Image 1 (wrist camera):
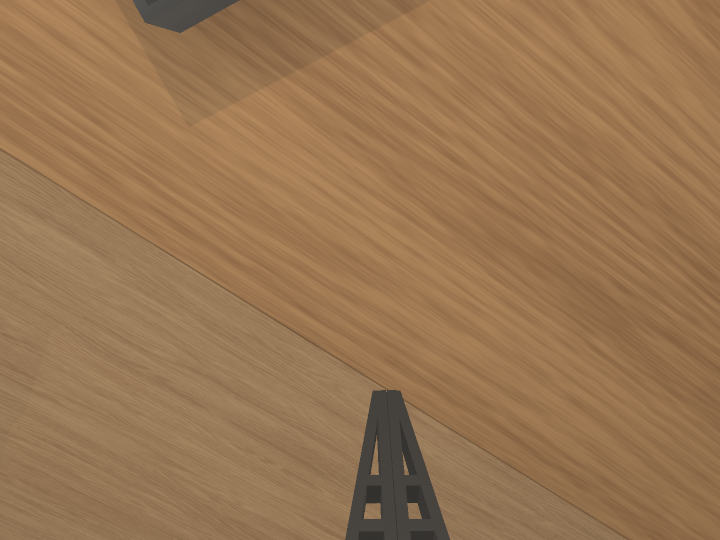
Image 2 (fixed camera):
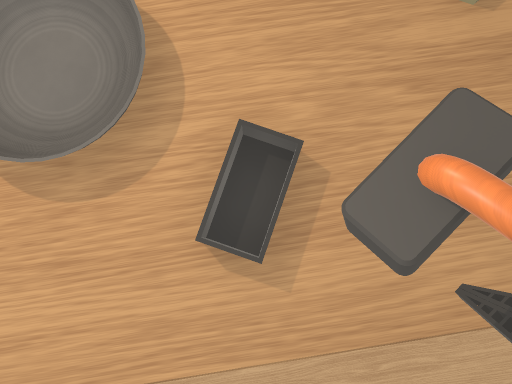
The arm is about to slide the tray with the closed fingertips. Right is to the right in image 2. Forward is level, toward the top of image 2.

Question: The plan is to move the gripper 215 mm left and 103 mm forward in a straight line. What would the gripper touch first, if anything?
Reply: Nothing
